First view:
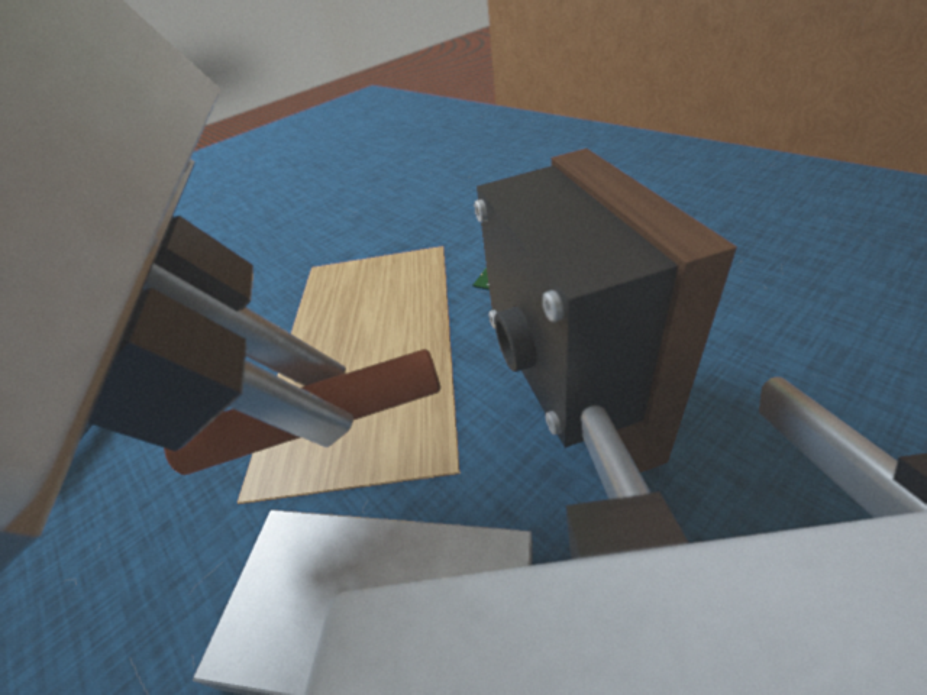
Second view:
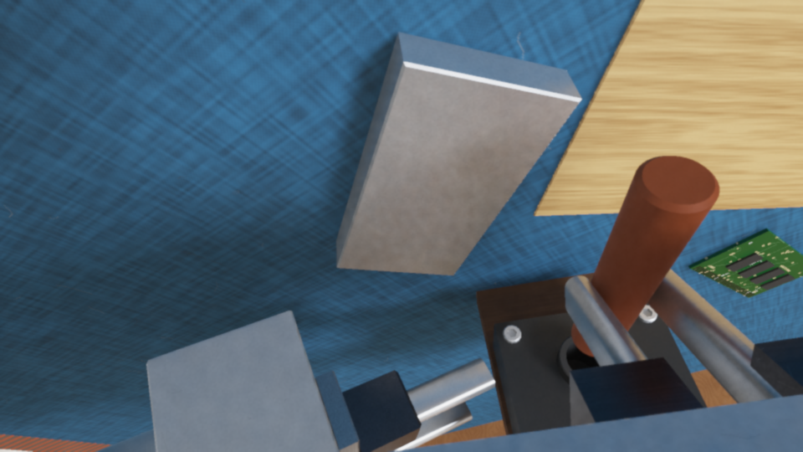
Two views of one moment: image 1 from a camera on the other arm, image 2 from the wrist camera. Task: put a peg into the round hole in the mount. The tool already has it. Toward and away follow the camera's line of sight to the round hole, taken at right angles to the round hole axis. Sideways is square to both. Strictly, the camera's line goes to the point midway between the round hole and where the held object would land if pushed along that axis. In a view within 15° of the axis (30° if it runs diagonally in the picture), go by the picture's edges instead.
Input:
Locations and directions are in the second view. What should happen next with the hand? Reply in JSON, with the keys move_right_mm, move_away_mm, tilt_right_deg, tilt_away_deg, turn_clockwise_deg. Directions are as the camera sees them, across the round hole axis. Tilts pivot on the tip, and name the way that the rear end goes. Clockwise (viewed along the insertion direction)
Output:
{"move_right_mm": 1.4, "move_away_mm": 1.9, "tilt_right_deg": 0, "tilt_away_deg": 0, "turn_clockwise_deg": 0}
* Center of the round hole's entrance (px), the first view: (504, 342)
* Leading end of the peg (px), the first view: (435, 369)
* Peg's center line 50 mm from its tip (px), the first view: (260, 425)
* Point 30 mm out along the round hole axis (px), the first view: (406, 373)
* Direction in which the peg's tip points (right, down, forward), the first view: [0.95, -0.30, 0.11]
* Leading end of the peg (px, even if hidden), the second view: (593, 337)
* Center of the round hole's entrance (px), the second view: (587, 358)
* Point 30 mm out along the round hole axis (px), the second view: (606, 324)
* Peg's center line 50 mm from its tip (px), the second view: (640, 249)
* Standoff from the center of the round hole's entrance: 22.0 mm
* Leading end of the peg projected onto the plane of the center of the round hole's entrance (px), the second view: (580, 360)
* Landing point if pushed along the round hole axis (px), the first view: (507, 346)
